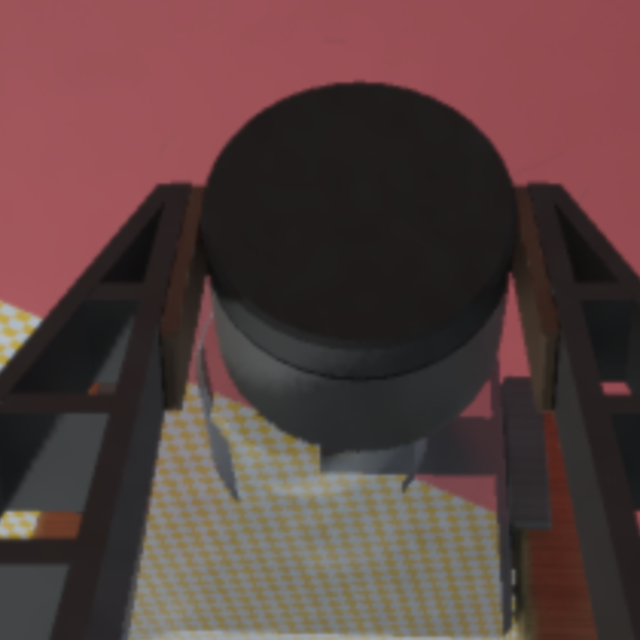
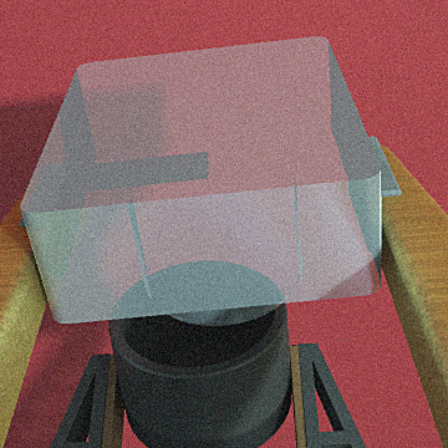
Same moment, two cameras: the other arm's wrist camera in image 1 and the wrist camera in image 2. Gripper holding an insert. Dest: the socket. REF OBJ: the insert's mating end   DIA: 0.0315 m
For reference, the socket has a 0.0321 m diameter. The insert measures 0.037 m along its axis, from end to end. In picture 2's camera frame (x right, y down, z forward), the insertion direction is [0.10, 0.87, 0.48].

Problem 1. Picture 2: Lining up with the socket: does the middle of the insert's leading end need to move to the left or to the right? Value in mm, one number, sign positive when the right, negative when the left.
-6

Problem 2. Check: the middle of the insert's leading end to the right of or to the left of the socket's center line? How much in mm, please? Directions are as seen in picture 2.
6 mm right

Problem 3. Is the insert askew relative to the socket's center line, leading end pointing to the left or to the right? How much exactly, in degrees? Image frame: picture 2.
1° right

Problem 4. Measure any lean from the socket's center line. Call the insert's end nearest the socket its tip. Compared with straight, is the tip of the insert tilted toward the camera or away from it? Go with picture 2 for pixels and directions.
The tip is tilted 2° away from the camera.

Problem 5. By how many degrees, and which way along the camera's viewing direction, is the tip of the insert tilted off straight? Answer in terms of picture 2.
2° away from the camera

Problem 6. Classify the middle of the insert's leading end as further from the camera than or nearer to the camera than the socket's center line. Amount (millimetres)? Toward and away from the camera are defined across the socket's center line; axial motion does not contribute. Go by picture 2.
1 mm nearer
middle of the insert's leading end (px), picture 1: [313, 347]
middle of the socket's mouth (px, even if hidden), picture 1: [359, 311]
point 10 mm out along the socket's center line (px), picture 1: [359, 351]
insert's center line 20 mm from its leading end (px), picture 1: [319, 424]
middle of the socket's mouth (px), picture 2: [197, 312]
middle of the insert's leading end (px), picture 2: [223, 274]
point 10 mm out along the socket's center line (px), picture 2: [192, 272]
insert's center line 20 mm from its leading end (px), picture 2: [211, 189]
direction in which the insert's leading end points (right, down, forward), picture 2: [0.12, 0.86, 0.50]
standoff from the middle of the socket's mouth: 9 mm
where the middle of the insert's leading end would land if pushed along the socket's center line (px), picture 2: [227, 310]
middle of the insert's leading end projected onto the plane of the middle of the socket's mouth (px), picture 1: [311, 311]

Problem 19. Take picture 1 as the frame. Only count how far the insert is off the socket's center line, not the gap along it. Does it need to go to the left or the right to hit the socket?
right

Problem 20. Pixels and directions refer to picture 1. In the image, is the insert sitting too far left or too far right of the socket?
Left
